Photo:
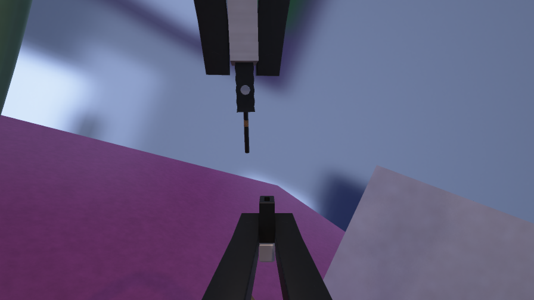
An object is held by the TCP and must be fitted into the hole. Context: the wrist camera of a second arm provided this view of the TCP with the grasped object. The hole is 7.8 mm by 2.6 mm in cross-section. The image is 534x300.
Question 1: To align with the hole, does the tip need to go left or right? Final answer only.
right
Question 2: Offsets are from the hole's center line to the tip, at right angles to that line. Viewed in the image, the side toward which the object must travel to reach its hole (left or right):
Right
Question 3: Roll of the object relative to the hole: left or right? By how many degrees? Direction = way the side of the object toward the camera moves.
Can't tell exactly from this view: somewhere between 16 degrees left and 14 degrees right. A closer look or another angle would help.
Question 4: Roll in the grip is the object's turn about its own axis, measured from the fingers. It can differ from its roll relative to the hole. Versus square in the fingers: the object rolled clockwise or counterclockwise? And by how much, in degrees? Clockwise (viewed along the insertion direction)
Can't tell exactly from this view: probably between 7 degrees clockwise and 23 degrees counterclockwise. I'd look again from closer, or from another side.
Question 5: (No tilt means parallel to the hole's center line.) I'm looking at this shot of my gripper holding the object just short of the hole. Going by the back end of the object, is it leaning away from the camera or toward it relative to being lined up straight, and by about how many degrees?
Toward the camera, 11°
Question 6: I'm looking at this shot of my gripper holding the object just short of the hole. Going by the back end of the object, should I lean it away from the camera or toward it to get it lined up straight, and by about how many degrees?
Away from the camera, 11°
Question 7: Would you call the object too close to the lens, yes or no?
Yes
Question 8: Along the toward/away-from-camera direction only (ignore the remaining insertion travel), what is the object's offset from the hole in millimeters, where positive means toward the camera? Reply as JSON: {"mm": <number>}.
{"mm": 5}
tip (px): [247, 151]
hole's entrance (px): [266, 198]
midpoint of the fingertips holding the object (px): [243, 75]
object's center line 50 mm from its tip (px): [242, 28]
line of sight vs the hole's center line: 75 degrees
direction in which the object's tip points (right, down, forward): [0.01, 0.97, 0.25]
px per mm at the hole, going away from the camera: 0.6
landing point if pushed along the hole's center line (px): [247, 202]
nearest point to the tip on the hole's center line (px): [266, 150]
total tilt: 11 degrees
